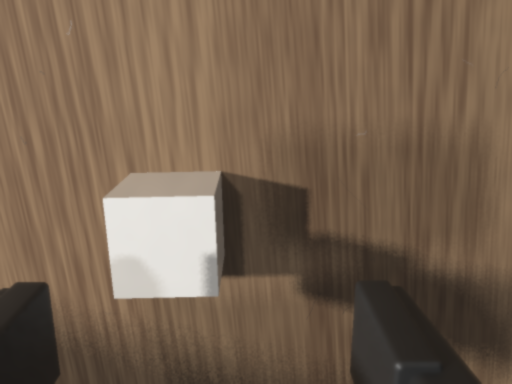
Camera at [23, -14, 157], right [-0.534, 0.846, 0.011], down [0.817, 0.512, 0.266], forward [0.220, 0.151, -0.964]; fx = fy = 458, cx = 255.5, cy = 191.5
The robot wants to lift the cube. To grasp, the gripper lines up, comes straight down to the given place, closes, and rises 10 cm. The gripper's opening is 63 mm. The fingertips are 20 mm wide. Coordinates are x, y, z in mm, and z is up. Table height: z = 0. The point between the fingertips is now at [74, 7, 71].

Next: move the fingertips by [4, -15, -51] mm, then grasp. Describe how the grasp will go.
It's held firmly, and lifts cleanly.
